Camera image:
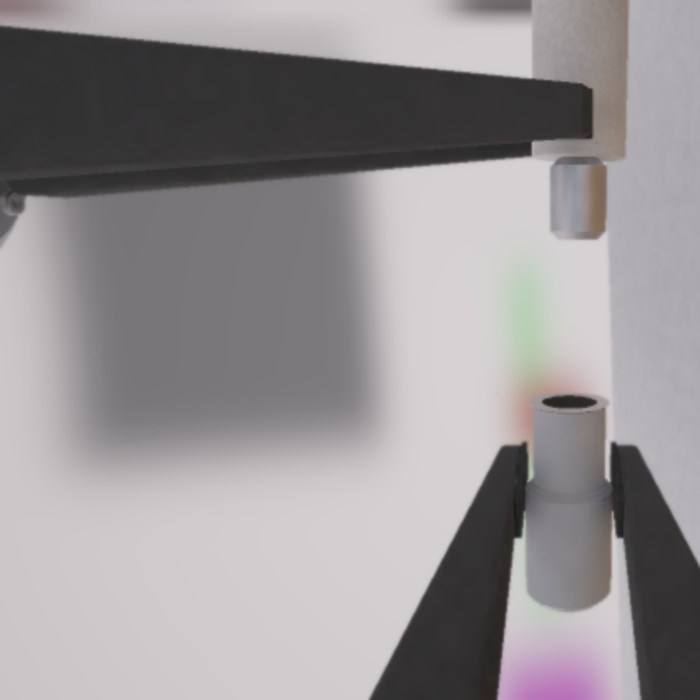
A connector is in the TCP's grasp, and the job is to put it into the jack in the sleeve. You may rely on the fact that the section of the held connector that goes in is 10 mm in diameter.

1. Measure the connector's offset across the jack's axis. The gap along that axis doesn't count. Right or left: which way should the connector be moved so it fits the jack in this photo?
left
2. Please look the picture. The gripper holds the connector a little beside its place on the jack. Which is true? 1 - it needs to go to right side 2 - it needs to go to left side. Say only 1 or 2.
2
